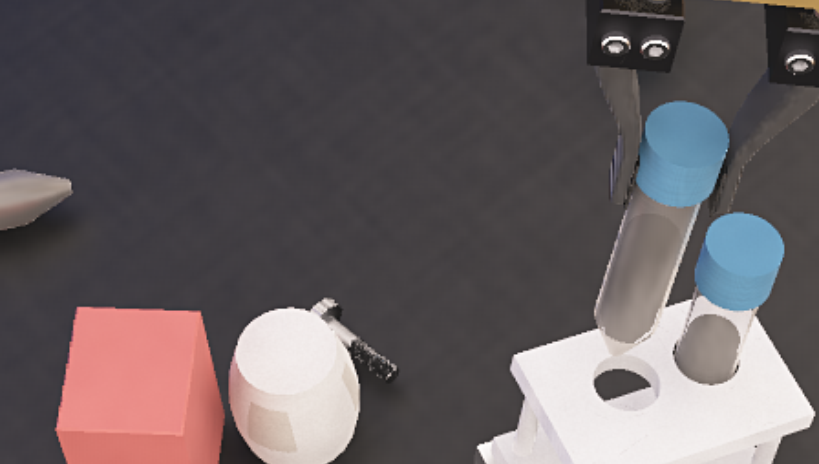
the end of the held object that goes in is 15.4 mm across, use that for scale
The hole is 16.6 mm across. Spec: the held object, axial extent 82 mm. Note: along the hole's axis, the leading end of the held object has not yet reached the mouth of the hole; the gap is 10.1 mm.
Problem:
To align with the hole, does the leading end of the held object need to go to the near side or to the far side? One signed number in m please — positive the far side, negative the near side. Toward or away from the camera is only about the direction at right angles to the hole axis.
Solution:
-0.001
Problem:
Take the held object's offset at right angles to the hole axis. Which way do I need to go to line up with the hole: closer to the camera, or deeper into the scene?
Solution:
Closer to the camera.
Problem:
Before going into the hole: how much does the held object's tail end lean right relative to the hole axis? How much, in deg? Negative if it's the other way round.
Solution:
1
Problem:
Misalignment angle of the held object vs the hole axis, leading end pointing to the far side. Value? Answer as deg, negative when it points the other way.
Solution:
0
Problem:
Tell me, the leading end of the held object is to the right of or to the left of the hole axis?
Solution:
Left
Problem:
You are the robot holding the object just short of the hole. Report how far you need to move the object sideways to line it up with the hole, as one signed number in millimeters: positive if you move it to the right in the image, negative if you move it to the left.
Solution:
+5 mm
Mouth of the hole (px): [626, 382]
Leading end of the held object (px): [615, 349]
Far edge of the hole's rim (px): [634, 356]
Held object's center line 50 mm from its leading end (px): [657, 223]
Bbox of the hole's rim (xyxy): [593, 354, 660, 411]
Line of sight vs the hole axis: 36 deg
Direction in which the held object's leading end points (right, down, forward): [-0.16, 0.58, 0.80]
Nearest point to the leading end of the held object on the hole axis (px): [634, 358]
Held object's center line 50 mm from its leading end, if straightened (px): [653, 221]
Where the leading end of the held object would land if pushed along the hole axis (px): [608, 373]
